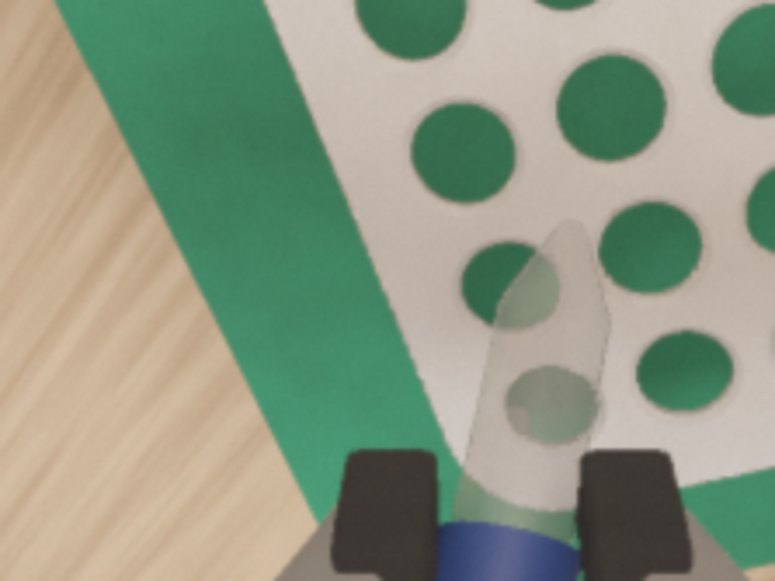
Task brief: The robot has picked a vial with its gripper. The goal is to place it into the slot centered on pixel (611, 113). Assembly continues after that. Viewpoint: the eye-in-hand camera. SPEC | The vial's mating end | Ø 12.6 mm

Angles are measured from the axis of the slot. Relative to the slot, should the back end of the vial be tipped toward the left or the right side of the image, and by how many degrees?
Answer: Toward the right side, 10 degrees
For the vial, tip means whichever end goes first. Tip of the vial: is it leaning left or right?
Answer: Right.
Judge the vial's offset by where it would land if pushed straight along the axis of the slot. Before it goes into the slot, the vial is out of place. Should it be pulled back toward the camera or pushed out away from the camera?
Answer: Pulled back
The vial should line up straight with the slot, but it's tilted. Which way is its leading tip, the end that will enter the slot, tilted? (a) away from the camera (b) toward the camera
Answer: b
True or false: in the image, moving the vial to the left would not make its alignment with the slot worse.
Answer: False
